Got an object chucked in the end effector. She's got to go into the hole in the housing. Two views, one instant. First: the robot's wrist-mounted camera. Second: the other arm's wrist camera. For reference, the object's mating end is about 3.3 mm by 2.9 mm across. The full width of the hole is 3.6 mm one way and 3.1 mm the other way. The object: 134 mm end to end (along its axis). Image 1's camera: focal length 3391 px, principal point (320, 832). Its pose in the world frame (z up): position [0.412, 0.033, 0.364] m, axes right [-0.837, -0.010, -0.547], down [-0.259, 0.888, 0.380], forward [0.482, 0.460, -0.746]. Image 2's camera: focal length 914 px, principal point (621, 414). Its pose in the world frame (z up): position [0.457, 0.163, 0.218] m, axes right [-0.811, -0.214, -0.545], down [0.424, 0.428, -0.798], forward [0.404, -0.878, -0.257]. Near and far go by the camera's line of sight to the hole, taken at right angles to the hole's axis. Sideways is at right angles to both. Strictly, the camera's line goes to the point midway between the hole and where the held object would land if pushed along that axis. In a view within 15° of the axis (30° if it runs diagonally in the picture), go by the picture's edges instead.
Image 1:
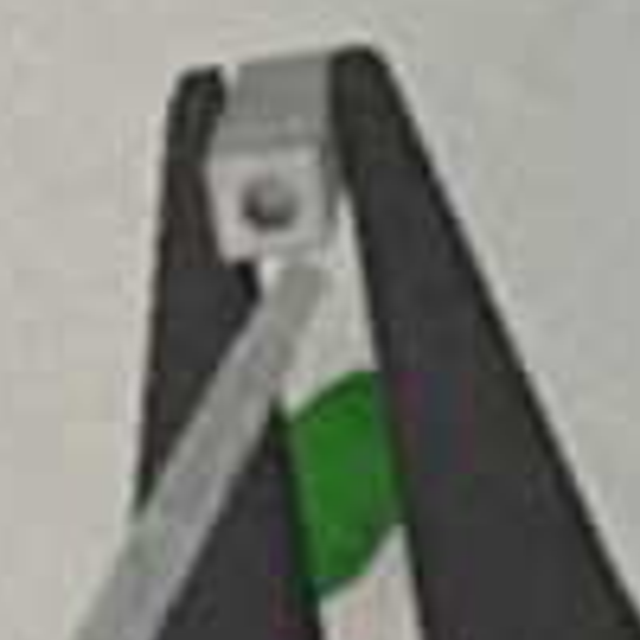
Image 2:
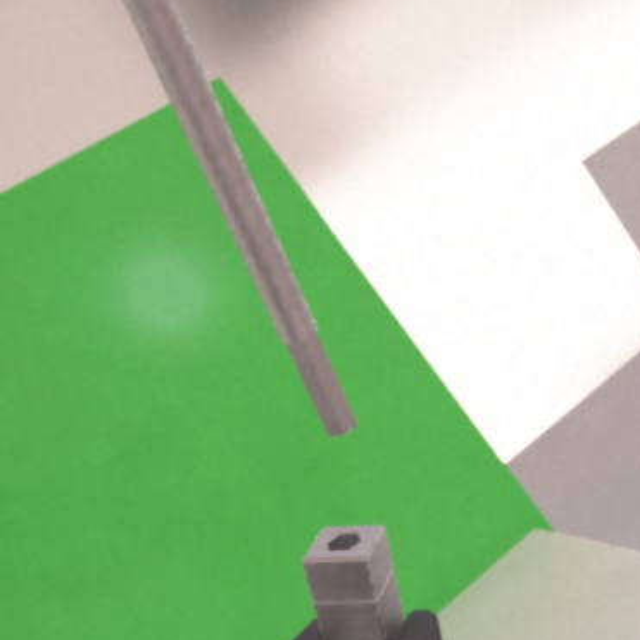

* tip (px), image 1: (303, 280)
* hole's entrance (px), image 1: (269, 206)
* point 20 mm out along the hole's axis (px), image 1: (243, 314)
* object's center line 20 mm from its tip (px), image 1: (220, 436)
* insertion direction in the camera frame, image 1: [0.06, -0.46, 0.89]
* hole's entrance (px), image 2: (343, 541)
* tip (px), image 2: (342, 429)
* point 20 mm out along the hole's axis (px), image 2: (301, 358)
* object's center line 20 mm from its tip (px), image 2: (252, 230)
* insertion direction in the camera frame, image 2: [0.07, 0.90, 0.42]
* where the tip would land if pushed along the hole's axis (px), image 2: (367, 544)
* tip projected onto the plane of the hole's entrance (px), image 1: (316, 212)

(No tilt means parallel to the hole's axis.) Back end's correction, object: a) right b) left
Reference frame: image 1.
a

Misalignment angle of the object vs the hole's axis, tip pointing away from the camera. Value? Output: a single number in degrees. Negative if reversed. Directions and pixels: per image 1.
-7

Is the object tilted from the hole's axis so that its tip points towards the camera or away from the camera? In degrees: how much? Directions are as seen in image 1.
7 deg towards

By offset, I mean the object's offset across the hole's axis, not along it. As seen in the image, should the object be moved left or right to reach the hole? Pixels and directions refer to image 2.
Left

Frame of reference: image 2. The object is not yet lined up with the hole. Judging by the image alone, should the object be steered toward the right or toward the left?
Toward the left
